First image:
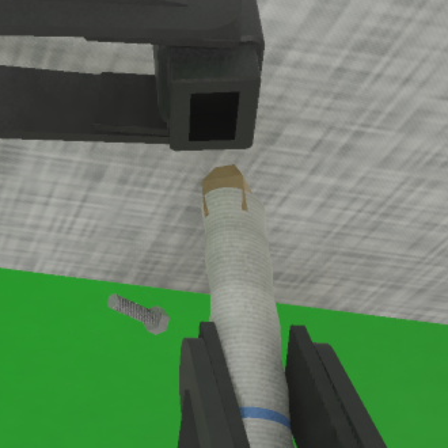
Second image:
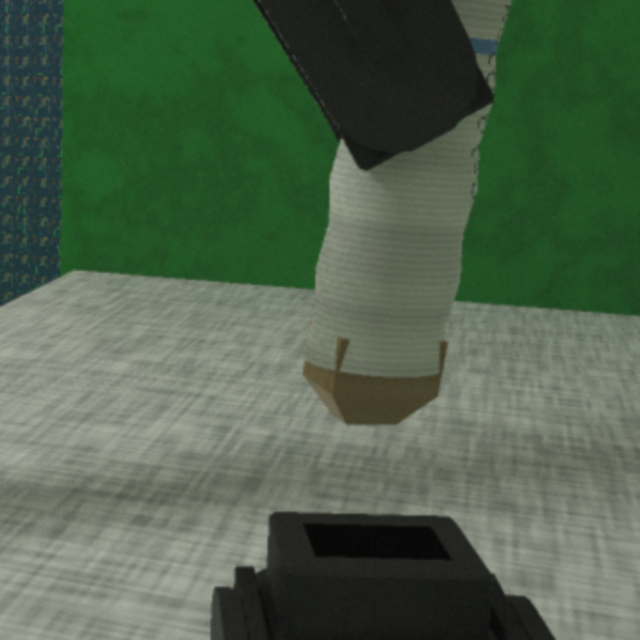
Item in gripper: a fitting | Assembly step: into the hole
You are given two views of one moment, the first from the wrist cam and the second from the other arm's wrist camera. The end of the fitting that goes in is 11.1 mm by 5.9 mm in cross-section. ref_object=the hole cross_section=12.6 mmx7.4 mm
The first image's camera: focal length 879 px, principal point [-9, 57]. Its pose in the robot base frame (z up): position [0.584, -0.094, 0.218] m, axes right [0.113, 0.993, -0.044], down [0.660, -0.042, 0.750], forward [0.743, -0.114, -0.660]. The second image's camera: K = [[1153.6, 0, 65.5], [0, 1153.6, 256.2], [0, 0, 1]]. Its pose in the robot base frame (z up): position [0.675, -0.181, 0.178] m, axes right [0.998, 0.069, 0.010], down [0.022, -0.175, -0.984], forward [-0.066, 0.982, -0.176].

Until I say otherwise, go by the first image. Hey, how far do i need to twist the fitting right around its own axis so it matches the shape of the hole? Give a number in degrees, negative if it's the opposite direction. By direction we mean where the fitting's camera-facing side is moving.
18

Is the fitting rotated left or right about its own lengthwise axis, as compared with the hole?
Left

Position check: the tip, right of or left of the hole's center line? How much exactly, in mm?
Right, 1.3 mm

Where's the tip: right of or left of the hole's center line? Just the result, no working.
Right

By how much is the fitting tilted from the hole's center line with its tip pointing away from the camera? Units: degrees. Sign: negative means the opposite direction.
-5

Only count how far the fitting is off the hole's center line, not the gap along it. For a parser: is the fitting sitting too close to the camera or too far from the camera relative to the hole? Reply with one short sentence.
It is too close to the camera.

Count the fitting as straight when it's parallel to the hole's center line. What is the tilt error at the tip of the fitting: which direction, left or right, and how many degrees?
Right, 2°

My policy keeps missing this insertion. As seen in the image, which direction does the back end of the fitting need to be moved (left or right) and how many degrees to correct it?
Right, 2 degrees

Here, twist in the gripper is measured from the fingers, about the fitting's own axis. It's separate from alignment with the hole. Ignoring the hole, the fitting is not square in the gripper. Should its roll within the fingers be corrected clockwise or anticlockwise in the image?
Clockwise
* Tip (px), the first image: [229, 173]
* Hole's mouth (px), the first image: [213, 117]
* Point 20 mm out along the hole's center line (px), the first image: [227, 227]
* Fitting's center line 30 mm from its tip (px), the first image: [251, 380]
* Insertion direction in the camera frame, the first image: [0.06, -0.75, 0.66]
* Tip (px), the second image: [363, 419]
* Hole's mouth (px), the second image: [375, 541]
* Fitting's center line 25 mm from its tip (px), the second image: [407, 159]
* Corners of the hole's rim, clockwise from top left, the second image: [302, 523], [431, 526], [452, 560], [315, 556]
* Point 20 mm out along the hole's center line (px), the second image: [388, 339]
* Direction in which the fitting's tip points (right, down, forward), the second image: [-0.11, 0.97, 0.21]
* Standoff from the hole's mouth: 11.8 mm
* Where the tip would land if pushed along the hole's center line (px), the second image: [356, 535]
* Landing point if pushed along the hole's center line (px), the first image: [220, 111]

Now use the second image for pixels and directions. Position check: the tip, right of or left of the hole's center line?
Left

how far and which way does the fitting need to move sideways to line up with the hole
1.8 mm right
